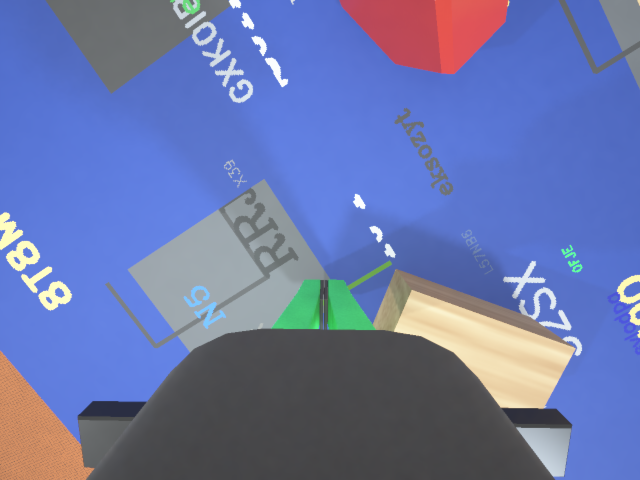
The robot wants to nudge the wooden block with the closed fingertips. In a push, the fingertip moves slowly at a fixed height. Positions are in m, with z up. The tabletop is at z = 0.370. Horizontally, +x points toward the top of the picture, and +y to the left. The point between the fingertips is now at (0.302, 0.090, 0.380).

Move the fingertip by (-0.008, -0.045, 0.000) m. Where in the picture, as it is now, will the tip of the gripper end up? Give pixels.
(419, 311)

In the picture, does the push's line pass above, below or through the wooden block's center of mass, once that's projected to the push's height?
Above it

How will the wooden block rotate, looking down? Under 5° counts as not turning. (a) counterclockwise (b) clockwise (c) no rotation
b

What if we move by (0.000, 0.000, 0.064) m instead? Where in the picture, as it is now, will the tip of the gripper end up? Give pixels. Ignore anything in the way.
(323, 365)
